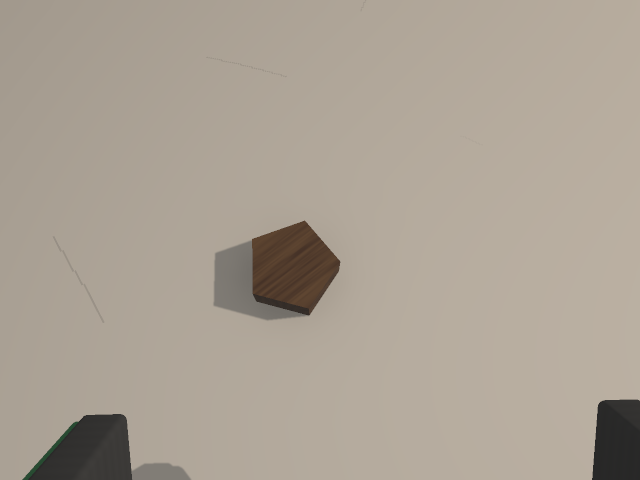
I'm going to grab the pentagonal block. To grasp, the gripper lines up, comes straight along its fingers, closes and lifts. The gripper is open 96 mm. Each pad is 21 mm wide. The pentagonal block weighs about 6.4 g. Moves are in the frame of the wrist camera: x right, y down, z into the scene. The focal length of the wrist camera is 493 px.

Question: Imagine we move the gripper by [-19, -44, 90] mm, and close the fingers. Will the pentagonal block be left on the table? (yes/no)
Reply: no
